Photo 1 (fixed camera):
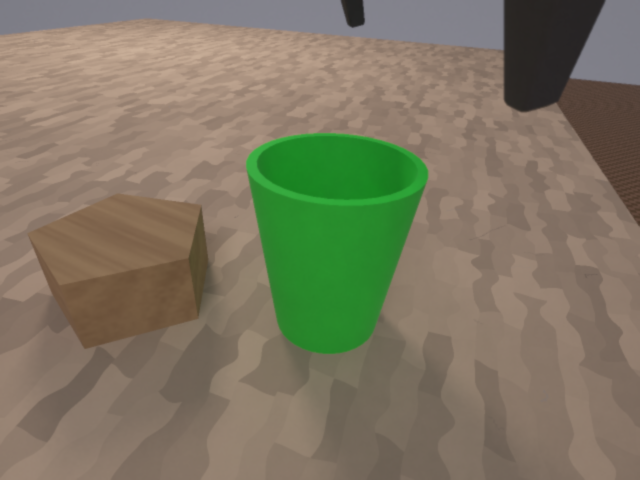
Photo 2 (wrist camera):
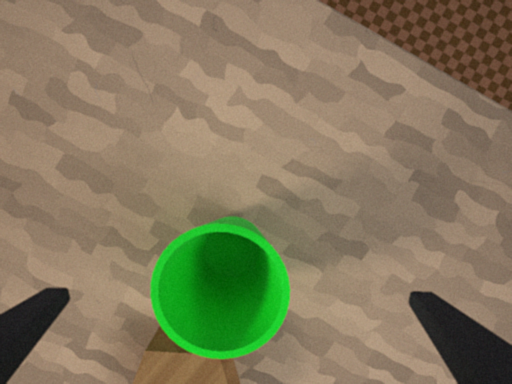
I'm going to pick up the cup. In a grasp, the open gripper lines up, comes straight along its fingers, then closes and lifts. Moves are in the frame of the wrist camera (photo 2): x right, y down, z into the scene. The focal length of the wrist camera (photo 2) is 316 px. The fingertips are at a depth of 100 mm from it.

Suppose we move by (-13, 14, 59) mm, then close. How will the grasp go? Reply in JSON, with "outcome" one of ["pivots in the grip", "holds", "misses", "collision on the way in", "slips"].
{"outcome": "holds"}

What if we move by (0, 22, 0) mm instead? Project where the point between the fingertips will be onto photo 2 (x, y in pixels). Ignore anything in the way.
(239, 365)

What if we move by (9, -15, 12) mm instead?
(265, 242)

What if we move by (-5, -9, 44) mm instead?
(234, 244)

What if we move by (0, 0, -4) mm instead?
(238, 299)
